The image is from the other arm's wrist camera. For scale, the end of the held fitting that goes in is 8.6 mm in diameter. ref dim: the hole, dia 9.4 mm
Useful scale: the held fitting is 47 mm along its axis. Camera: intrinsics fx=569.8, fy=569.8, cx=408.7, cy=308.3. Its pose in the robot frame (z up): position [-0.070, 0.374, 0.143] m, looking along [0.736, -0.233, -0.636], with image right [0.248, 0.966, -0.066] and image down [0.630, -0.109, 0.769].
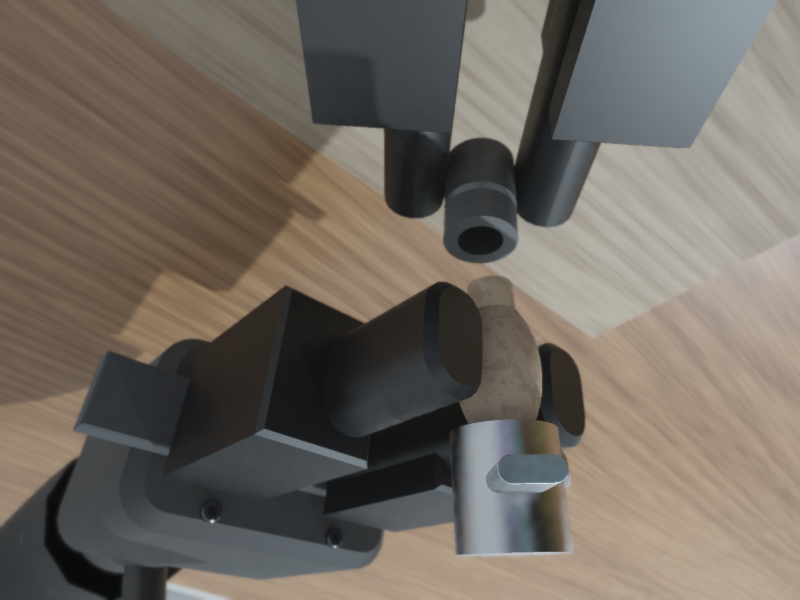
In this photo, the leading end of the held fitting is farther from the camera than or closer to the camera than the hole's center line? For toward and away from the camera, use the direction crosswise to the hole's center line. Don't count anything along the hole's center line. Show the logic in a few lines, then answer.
Leading end at (489, 285), hole at (480, 241)
Gap along the axis ≈ 12.0 mm
Pushed straight in, it lands at (488, 236)
Its miss has a component of 3.9 px closer to the camera
Scale that way ≈ 3.15 px/mm
Offset = 3.9 / 3.15 = 1.2 mm
Final answer: Closer
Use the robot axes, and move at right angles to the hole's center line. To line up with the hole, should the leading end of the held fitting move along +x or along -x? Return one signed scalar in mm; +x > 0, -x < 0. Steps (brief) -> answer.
Move right ≈ -1.7 mm, along [0.14, 0.99, 0.01]
Move farther from the camera ≈ 1.2 mm, along [0.98, -0.14, -0.13]
x: -1.7 × 0.14 + 1.2 × 0.98 = 0.9 mm
Final answer: 0.9
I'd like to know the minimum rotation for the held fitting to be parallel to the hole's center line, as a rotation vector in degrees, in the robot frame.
[2, -8, 0]
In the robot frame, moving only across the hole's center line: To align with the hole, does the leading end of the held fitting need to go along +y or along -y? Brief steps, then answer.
Move right ≈ -1.7 mm, along [0.14, 0.99, 0.01]
Move farther from the camera ≈ 1.2 mm, along [0.98, -0.14, -0.13]
y: -1.7 × 0.99 + 1.2 × -0.14 = -1.9 mm
Final answer: -y
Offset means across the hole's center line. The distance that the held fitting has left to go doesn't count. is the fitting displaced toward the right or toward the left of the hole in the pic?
toward the right
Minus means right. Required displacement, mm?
1.7 mm
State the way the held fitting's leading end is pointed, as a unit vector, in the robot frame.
[-0.27, -0.02, -0.96]
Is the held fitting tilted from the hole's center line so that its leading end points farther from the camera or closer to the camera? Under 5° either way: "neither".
Closer
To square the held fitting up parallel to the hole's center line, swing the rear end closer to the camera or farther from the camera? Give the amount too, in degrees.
Closer, 8°
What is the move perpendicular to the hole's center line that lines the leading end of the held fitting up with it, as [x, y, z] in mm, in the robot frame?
[1.0, -1.8, -0.2]
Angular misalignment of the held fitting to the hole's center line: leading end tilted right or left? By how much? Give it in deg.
Left, 4°
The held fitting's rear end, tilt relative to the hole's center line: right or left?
Right
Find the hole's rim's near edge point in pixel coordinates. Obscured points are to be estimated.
(480, 225)
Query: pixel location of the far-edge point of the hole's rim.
(480, 255)
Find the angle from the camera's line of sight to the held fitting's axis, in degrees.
63°
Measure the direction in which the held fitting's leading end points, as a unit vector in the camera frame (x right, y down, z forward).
[-0.02, -0.91, 0.42]
